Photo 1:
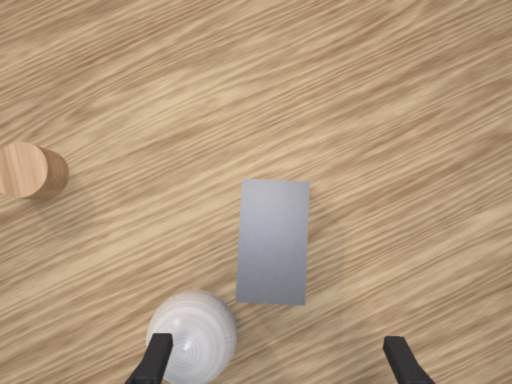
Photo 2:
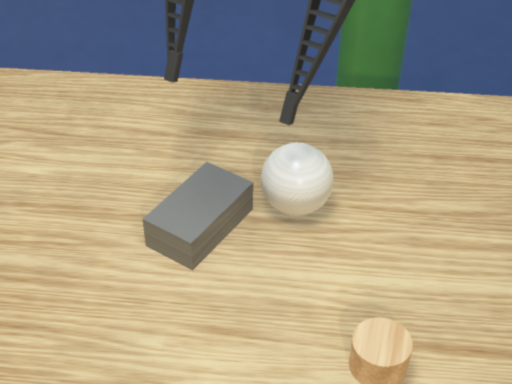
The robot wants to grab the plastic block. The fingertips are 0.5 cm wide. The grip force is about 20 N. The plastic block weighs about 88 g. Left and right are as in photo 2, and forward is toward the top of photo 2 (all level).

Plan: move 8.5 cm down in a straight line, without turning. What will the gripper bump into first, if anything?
The ball
